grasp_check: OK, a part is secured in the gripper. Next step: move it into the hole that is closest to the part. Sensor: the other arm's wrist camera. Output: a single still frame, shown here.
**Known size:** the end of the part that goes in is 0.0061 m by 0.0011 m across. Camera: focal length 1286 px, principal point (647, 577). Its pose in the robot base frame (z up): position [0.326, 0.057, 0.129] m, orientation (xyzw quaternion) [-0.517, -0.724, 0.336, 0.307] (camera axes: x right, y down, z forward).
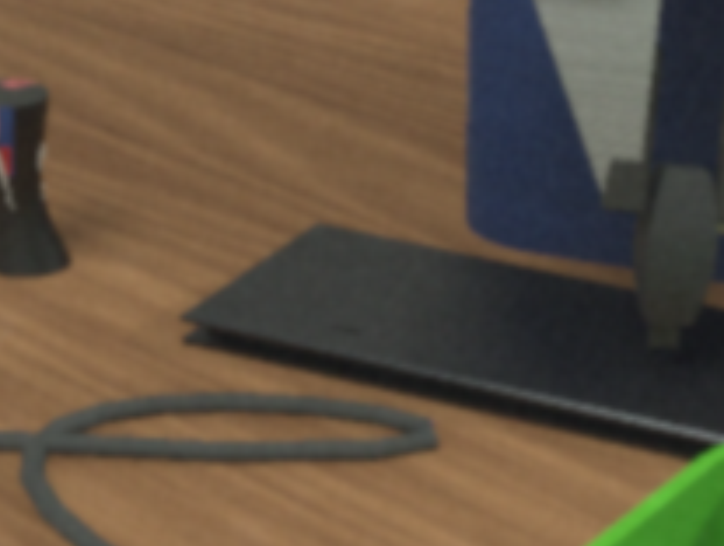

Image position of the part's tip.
(662, 346)

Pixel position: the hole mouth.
(652, 398)

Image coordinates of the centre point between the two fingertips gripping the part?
(678, 213)

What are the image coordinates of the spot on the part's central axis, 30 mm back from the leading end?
(680, 191)

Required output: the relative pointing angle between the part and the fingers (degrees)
0 degrees

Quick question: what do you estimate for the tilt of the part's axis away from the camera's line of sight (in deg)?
77 degrees

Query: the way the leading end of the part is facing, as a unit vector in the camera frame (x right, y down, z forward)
[-0.11, 0.92, 0.39]

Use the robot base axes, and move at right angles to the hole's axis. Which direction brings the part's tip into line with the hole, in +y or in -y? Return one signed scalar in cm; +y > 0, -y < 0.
0.03

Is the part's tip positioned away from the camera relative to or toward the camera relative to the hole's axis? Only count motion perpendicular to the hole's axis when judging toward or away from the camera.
Away

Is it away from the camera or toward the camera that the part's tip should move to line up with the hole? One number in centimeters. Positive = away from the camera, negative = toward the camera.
-0.49

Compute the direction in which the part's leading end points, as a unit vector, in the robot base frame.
[0.22, 0.05, -0.97]

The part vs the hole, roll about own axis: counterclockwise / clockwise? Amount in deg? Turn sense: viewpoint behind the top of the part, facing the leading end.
Can't tell exactly from this view: probably between 3 degrees counterclockwise and 56 degrees counterclockwise. I'd look again from closer, or from another side.

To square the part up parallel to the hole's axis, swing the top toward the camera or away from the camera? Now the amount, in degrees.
Toward, 13 degrees

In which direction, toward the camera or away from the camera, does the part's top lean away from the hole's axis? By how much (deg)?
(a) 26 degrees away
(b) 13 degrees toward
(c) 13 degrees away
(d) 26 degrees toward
c

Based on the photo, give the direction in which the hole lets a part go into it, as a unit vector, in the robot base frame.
[0.00, 0.00, -1.00]

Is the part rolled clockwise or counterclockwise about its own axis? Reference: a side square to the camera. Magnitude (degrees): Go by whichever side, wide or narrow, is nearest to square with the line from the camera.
Unclear from this view: probably between 6 degrees counterclockwise and 59 degrees counterclockwise. A closer look or another angle would help.

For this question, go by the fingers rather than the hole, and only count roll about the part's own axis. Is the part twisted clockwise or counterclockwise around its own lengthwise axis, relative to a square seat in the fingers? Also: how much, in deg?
Hard to tell from this view: probably between 21 degrees clockwise and 32 degrees counterclockwise. I'd look again from closer, or from another side.

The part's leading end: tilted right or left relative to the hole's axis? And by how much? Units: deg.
0 degrees
